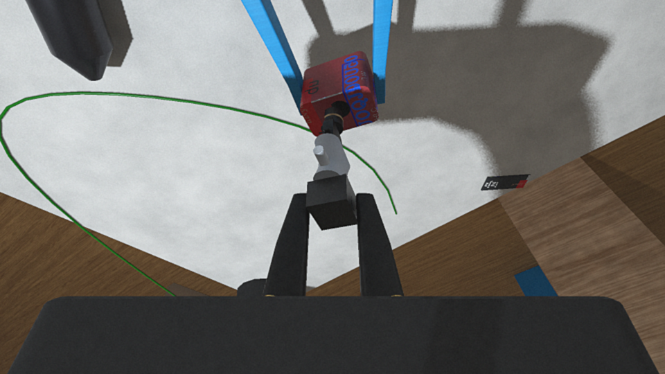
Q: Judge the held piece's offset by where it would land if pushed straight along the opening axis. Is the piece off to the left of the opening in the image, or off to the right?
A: It's off to the left.
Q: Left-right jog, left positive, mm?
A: -3.5 mm
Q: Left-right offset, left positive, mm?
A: 3.5 mm
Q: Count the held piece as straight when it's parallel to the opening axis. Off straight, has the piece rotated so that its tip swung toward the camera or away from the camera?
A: Toward the camera
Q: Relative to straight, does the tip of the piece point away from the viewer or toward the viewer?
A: toward
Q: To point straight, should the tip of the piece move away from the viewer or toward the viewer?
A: away
